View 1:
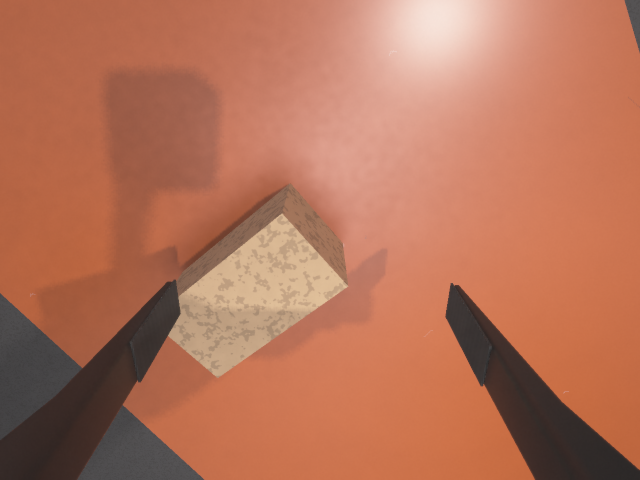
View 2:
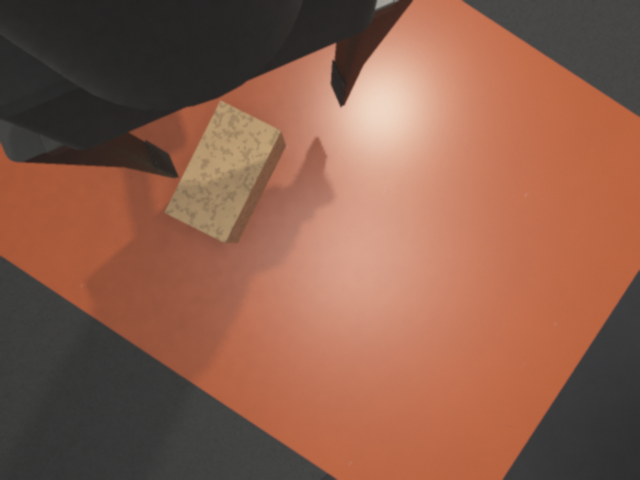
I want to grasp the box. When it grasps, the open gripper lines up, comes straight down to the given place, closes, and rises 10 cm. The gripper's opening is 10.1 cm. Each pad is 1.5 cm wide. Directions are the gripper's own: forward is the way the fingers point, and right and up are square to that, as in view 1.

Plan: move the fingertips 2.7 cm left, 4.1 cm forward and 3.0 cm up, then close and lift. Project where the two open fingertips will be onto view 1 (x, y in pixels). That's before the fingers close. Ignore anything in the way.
(140, 188) and (369, 191)

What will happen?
It slips out as the fingers close.

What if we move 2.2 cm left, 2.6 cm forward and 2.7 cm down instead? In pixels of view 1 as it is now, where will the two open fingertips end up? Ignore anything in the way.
(156, 316) and (374, 319)

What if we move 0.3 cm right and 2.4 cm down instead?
(193, 349) and (446, 352)

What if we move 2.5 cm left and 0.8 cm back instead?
(101, 307) and (385, 310)
